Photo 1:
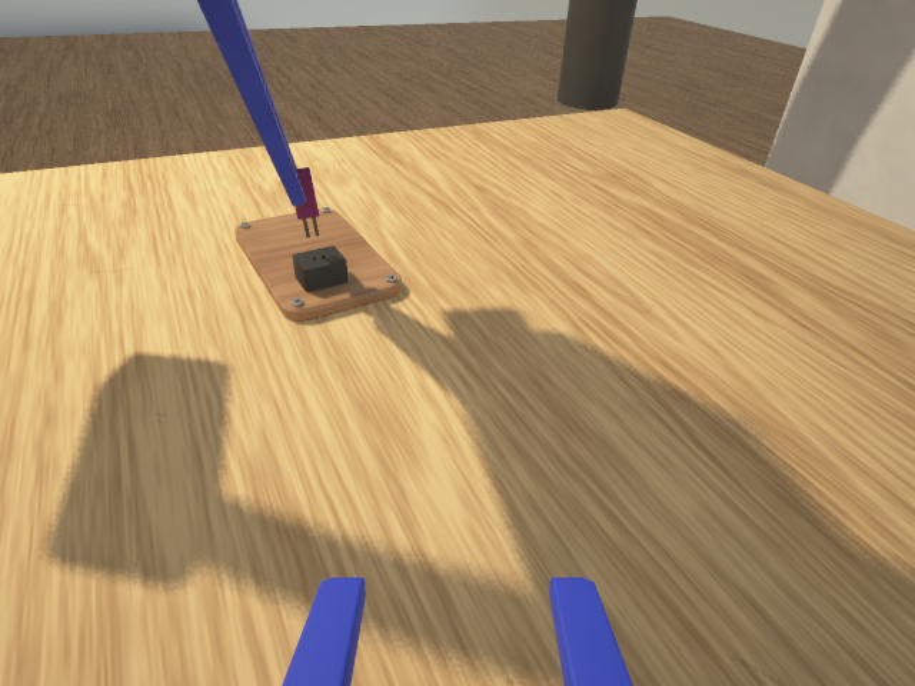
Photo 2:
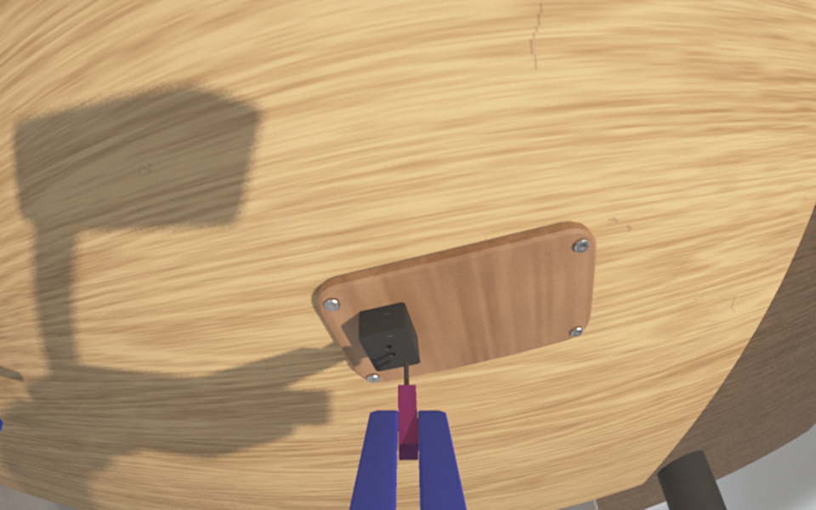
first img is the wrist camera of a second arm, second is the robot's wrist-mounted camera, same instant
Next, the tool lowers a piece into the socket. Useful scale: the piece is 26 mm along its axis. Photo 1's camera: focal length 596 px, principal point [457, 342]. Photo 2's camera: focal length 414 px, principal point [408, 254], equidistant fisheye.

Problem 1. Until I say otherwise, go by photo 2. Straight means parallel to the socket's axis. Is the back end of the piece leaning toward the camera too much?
Yes
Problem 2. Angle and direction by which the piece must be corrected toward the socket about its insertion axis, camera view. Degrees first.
15° counterclockwise
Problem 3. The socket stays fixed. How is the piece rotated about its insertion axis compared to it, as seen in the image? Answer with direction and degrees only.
clockwise 15 degrees
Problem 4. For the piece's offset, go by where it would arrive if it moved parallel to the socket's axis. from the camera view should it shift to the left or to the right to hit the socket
to the left
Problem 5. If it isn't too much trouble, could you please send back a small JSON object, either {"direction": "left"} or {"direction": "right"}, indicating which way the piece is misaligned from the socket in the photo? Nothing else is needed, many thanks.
{"direction": "right"}
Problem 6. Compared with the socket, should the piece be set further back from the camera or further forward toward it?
Further back
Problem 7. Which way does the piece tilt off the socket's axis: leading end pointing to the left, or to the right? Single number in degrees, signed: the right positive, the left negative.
2
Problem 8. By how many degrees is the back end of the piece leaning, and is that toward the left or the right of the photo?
2°, toward the left.
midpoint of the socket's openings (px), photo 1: [319, 257]
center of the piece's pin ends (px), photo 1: [312, 236]
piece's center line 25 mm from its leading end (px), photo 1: [299, 174]
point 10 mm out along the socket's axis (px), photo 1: [316, 234]
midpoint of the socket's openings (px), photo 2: [390, 351]
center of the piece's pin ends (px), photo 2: [406, 368]
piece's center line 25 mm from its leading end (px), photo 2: [408, 447]
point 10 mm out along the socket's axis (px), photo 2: [391, 380]
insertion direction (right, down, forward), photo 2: [-0.06, -0.62, 0.78]
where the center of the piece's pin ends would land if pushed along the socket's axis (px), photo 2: [404, 347]
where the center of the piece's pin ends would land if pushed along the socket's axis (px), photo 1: [314, 253]
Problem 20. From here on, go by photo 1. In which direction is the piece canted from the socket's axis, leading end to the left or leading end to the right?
right
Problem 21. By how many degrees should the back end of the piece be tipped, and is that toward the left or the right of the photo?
5°, toward the right.
